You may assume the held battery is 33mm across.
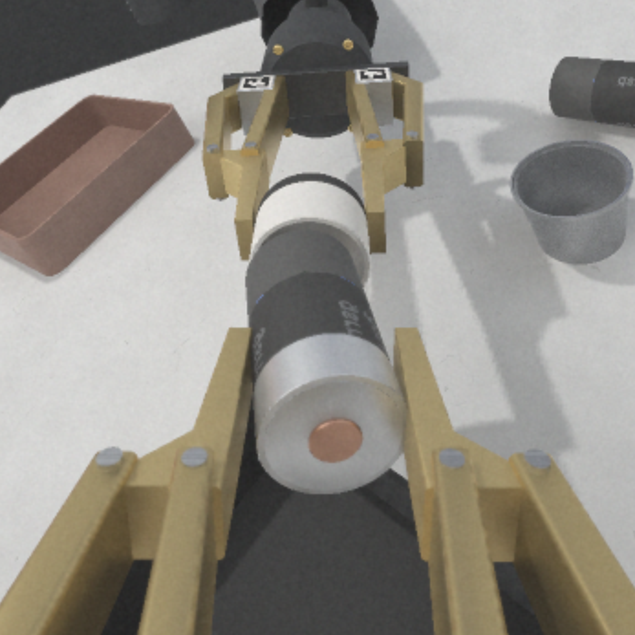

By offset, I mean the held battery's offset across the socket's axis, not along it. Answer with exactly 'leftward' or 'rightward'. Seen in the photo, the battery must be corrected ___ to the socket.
rightward
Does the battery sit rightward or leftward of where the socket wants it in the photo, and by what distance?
Leftward, 3 mm
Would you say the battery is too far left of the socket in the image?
Yes
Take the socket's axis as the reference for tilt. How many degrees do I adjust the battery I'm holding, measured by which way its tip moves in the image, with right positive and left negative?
9°
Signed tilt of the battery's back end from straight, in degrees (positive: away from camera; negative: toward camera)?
-7°
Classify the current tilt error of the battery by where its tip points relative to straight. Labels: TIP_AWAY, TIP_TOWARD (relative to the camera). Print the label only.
TIP_AWAY
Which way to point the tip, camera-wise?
Toward the camera.
